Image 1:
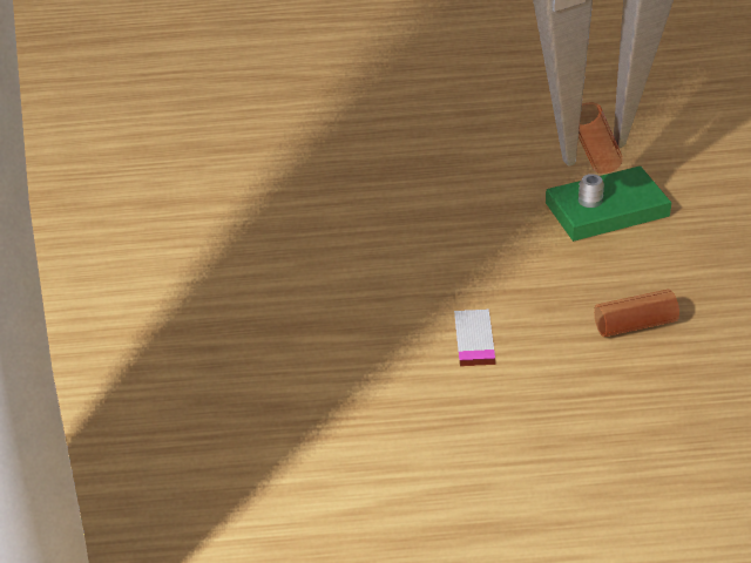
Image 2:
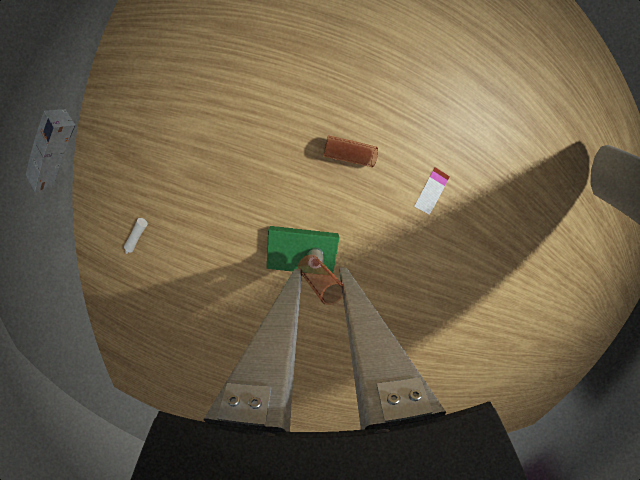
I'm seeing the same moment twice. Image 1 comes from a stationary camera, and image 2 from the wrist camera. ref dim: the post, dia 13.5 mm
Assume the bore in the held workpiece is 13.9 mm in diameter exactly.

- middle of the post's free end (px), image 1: [592, 179]
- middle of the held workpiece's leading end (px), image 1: [607, 162]
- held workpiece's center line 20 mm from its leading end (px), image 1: [596, 137]
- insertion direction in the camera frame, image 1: [0.05, 0.74, 0.67]
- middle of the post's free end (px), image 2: [315, 262]
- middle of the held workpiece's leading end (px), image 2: [308, 264]
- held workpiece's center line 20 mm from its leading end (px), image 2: [320, 278]
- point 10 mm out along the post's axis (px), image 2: [315, 269]
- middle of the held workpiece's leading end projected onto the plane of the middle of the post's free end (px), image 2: [309, 256]
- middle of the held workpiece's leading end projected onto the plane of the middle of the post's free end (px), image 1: [605, 183]
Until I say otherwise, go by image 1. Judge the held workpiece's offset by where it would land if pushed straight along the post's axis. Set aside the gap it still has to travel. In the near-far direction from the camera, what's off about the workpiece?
It's too near the camera.
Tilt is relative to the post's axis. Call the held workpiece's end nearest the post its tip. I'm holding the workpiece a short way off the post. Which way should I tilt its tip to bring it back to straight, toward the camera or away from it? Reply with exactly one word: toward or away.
toward
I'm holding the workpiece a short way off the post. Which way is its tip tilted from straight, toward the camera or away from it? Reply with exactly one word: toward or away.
away
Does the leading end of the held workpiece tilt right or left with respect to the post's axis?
right
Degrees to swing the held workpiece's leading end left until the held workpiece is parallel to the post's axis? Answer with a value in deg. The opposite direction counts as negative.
20
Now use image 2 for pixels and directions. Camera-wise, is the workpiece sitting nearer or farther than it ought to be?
nearer
